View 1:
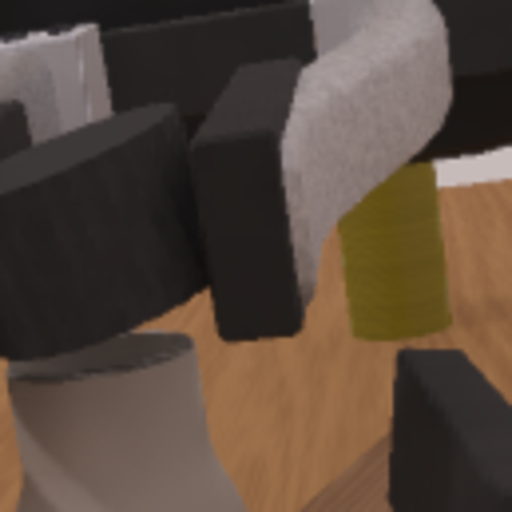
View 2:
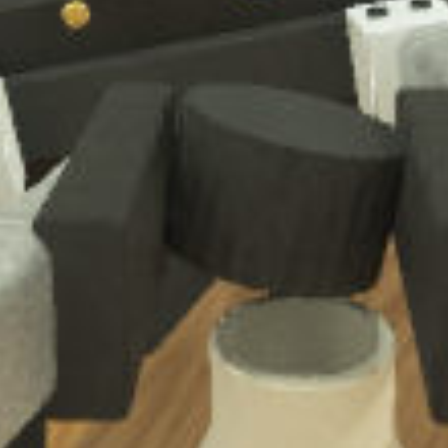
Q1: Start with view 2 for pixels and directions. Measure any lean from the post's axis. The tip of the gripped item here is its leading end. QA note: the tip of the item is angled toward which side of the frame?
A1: Left
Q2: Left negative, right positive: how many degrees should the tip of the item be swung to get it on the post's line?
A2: 12°
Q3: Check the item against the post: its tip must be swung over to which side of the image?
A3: Right
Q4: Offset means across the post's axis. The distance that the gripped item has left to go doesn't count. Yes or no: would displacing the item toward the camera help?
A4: Yes
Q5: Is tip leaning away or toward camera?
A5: toward
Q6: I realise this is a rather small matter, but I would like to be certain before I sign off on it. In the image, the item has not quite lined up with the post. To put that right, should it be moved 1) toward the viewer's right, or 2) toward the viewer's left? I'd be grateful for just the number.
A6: 1
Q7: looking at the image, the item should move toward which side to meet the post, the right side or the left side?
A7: the right side
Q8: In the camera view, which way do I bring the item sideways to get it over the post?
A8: To the right
